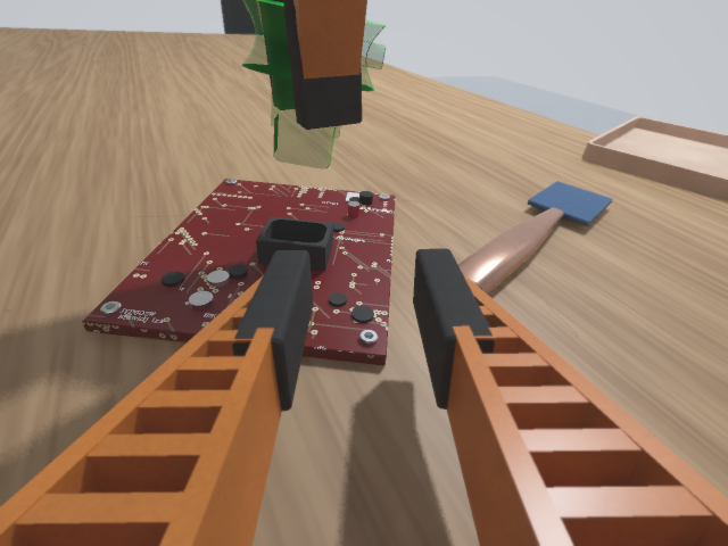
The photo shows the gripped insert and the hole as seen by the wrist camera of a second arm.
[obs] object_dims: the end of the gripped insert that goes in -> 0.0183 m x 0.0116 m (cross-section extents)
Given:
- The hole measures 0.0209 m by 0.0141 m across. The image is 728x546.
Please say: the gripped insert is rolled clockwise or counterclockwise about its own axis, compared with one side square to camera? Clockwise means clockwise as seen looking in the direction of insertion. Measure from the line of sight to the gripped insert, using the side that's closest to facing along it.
Clockwise

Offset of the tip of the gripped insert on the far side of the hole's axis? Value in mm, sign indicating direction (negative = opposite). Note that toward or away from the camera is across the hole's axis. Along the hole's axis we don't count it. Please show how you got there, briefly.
Leading end at (303, 159), hole at (296, 230)
Gap along the axis ≈ 24.3 mm
Pushed straight in, it lands at (305, 223)
Its miss has a component of 6.7 px away from the camera
Scale that way ≈ 1.37 px/mm
Offset = 6.7 / 1.37 = 4.9 mm
Final answer: 4.9

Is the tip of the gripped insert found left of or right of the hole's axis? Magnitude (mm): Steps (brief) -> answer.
Leading end at (303, 159), hole at (296, 230)
Gap along the axis ≈ 24.3 mm
Pushed straight in, it lands at (305, 223)
Its miss has a component of 9.0 px right
Scale that way ≈ 2.79 px/mm
Offset = 9.0 / 2.79 = 3.2 mm
Final answer: 3.2 mm right

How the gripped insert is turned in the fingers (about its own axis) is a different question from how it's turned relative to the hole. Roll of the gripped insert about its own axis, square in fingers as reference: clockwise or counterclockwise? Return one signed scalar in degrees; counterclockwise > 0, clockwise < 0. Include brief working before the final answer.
Across its leading end, its midline runs from (276, 154) to (329, 163)
Square in the fingers, that would run from (276, 159) to (327, 159)
So it's rolled about 25° clockwise
Final answer: -25

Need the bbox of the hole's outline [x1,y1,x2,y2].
[264, 219, 326, 243]

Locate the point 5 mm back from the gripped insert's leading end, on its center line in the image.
(304, 144)

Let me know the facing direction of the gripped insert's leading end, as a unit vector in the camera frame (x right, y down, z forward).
[-0.17, 0.79, 0.59]
